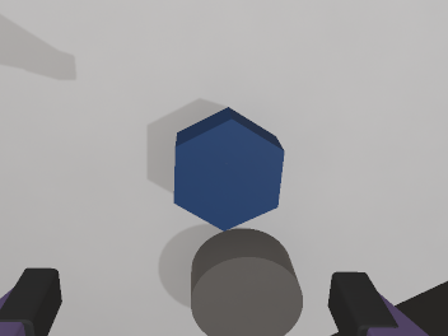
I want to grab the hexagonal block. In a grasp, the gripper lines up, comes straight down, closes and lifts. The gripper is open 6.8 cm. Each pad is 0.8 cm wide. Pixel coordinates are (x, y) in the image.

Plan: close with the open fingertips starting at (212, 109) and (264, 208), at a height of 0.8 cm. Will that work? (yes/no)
yes
